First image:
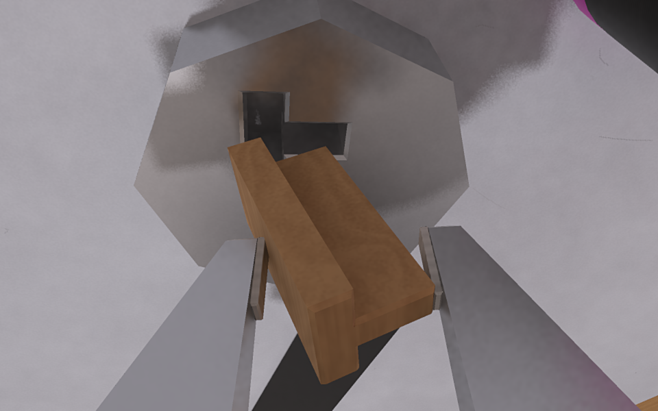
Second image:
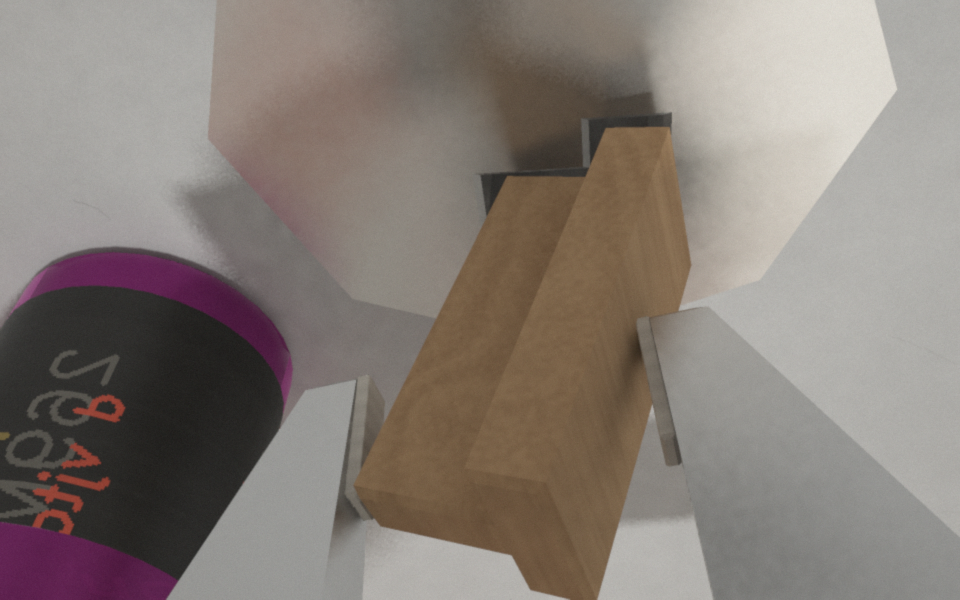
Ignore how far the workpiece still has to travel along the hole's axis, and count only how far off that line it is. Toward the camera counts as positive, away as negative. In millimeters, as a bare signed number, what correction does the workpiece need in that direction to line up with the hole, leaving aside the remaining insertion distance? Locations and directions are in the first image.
4.8
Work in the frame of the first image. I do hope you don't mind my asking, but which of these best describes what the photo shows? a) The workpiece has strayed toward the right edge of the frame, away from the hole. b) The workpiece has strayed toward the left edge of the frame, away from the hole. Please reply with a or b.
b
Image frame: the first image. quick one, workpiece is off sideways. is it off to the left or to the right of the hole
to the left
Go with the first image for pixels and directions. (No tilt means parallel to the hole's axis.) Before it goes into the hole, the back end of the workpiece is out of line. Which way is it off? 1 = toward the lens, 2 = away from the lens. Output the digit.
1
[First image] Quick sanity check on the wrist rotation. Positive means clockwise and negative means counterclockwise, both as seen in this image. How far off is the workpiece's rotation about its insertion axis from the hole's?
-9°
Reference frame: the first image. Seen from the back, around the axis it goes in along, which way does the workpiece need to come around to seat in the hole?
Clockwise
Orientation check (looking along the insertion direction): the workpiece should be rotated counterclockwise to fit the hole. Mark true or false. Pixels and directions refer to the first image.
False
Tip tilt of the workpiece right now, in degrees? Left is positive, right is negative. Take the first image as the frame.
+18°
